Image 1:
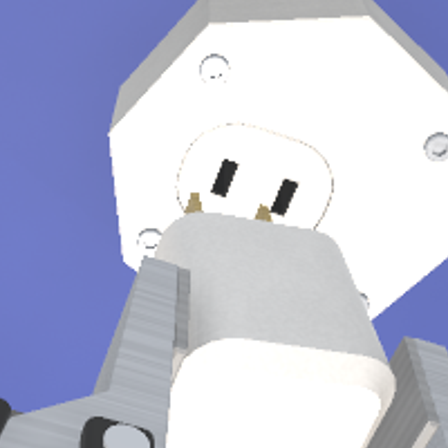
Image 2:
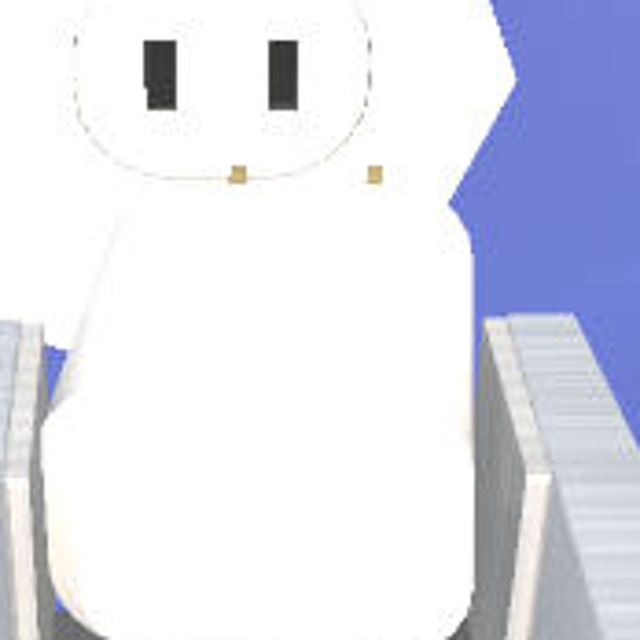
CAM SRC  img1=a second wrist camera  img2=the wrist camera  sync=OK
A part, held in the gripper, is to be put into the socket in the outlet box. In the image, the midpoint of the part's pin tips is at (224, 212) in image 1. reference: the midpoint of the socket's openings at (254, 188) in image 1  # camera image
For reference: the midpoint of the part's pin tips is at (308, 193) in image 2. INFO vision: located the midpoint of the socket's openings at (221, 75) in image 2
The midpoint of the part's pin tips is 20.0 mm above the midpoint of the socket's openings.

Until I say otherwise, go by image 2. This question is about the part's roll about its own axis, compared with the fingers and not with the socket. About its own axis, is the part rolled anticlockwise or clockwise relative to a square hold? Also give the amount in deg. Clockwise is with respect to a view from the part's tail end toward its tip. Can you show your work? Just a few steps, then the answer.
Across its tip, its midline runs from (233, 193) to (383, 193)
Square in the fingers, that would run from (233, 188) to (383, 197)
So it's rolled about 4° anticlockwise
So: 4 deg anticlockwise

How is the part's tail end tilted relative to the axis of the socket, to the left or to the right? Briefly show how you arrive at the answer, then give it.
Tip at (308, 193)
50 mm back along its center line: (254, 520)
If it were straight, that would be at (358, 539)
The difference has a component of 101.1 px to the left
At about 14.18 px/mm, that's 101.1 / 14.18 = 7.1 mm
Its tail end leans asin(7.1 / 50) = 8° that way, so its tip points to the right
So: left

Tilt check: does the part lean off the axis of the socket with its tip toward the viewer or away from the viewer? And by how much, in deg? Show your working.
If it were straight, the part would be seen about 30° from end-on
It's seen about 28° from end-on
Its tail end leans 30 - 28 = 2° toward the viewer, so its tip points away from the viewer
So: 2 deg away

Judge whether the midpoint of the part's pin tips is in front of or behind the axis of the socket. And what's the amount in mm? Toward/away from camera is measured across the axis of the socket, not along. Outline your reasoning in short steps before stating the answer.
Image 2: tip at (308, 193), socket at (221, 75)
Image 1: tip at (224, 212), socket at (254, 188)
Let g be the gap along the axis, d the offset away from image 2's camera, and s the offset to the right in image 2
s ≈ 7.2 mm
In image 2 it looks 11.7 mm out along the axis: 0.43 g + 0.9 d - 0.04 s = 11.7
In image 1 it looks 3.9 mm out along the axis: 0.45 g - 0.85 d - 0.28 s = 3.9
Solving: g = 20.1 mm, d = 3.7 mm
So: 3.7 mm behind

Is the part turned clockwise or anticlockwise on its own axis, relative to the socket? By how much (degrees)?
4 deg anticlockwise
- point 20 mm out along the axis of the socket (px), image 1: (258, 237)
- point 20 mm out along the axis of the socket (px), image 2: (227, 167)
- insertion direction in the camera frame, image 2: [0.01, -0.53, 0.85]
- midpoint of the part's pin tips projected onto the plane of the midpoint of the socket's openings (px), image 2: (294, 99)
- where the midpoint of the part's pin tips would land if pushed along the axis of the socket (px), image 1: (223, 164)
